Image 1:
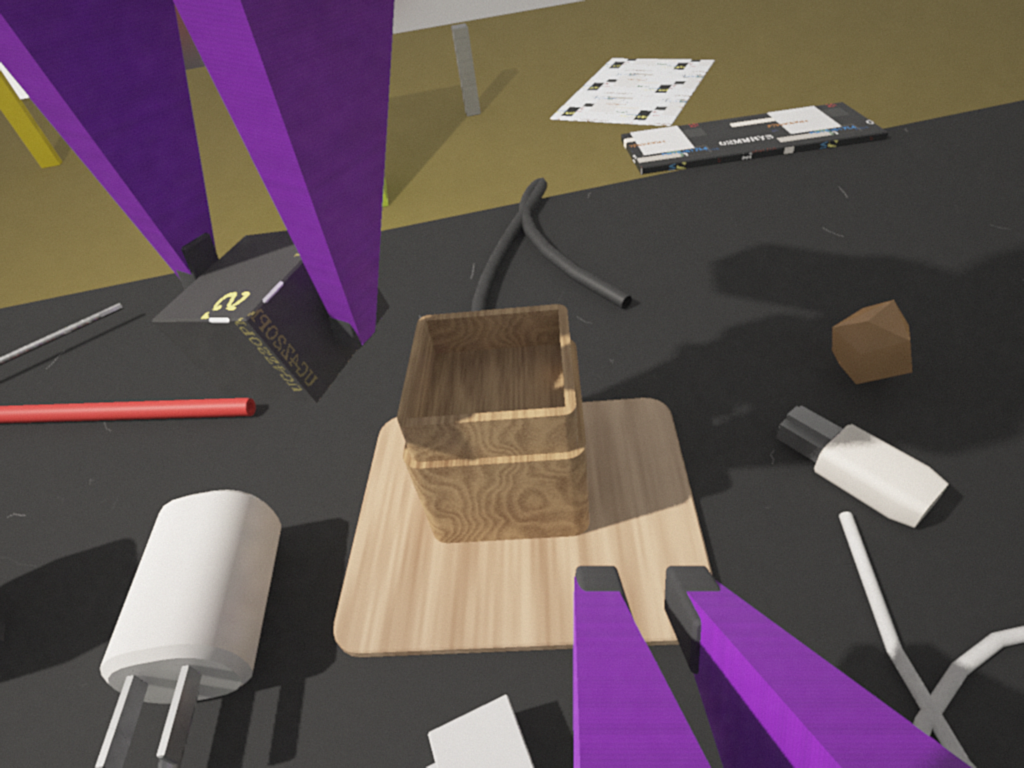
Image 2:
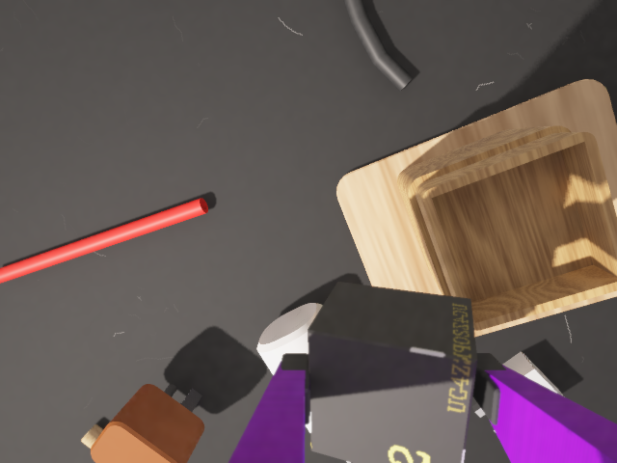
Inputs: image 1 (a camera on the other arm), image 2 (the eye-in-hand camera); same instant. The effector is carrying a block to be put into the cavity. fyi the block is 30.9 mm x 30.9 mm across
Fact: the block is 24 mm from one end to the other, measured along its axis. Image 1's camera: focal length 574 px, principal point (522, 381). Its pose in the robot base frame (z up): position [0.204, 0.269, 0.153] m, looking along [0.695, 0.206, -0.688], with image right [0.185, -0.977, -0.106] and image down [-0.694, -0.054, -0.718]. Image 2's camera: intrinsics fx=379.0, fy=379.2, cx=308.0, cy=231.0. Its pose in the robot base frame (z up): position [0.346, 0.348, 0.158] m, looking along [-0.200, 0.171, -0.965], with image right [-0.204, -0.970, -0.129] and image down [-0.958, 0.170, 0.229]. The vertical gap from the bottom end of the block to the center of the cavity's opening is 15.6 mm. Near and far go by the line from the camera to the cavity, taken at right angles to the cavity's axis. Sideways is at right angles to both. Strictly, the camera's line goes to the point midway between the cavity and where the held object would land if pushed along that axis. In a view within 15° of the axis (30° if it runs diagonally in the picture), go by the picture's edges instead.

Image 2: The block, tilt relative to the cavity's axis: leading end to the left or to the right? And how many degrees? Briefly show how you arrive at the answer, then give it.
Leading end at (397, 344)
20 mm back along its center line: (385, 399)
If it were straight, that would be at (407, 395)
The difference has a component of 21.1 px to the left
At about 5.06 px/mm, that's 21.1 / 5.06 = 4.2 mm
Its back end leans asin(4.2 / 20) = 12° that way, so its leading end points to the right
Answer: 12° right

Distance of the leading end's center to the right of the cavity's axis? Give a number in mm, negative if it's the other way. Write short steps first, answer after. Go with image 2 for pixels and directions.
Leading end at (397, 344), cavity at (526, 238)
Gap along the axis ≈ 15.6 mm
Pushed straight in, it lands at (392, 316)
Its miss has a component of 125.7 px to the left
Scale that way ≈ 3.74 px/mm
Offset = 125.7 / 3.74 = 33.6 mm
Answer: -33.6

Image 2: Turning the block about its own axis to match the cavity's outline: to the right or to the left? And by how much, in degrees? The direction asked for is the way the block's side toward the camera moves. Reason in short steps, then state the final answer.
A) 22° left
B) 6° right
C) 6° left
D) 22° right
Across its leading end, its midline runs from (339, 334) to (461, 355)
Matched to the cavity, that would run from (343, 353) to (459, 334)
So it's rolled about 22° to the right
Answer: A

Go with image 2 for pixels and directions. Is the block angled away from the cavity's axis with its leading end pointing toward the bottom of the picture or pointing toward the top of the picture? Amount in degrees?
5° up

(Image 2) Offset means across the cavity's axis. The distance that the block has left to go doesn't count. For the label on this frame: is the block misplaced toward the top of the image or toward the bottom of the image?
Bottom

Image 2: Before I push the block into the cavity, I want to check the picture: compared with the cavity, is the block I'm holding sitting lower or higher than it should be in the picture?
lower
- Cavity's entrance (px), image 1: (488, 359)
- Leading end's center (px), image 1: (309, 351)
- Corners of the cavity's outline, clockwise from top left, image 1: (426, 320), (558, 309), (565, 407), (406, 418)
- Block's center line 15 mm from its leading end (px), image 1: (270, 302)
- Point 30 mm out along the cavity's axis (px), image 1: (469, 261)
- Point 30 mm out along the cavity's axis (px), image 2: (593, 278)
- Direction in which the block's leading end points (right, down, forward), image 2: [0.33, -0.30, 0.89]
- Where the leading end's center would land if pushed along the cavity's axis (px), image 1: (331, 397)

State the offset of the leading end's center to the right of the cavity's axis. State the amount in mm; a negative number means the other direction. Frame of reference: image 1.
-41.3

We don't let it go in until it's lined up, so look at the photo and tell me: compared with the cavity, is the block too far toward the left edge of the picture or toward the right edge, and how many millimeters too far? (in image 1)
Toward the left edge, 41.3 mm

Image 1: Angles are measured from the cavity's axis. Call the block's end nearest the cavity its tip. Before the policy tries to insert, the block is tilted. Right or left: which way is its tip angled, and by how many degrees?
Right, 12 degrees

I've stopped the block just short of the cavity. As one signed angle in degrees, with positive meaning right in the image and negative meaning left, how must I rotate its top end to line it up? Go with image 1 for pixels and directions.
12°
